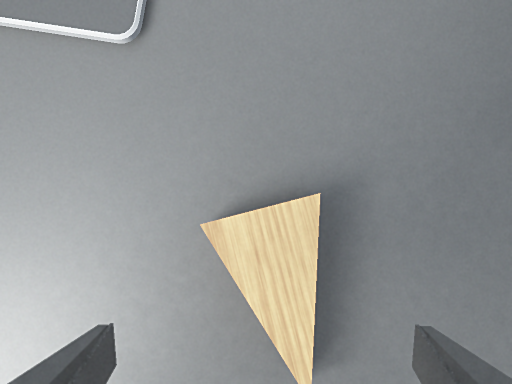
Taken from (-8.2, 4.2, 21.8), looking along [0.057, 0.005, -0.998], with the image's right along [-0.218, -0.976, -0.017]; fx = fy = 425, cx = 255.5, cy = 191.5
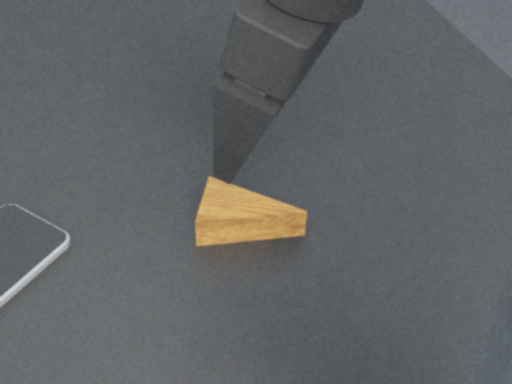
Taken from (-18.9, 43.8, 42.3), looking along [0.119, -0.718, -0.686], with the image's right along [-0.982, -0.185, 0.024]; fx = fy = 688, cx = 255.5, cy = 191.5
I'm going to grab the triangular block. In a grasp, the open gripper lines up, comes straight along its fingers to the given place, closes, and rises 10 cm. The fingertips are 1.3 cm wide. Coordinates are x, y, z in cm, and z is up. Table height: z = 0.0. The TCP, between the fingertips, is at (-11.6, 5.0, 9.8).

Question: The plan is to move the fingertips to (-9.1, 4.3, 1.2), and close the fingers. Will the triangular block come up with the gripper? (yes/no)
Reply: yes

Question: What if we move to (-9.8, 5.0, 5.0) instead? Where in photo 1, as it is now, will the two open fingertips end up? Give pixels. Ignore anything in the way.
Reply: (148, 261) and (358, 261)

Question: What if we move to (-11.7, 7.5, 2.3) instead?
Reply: (119, 307) and (300, 307)
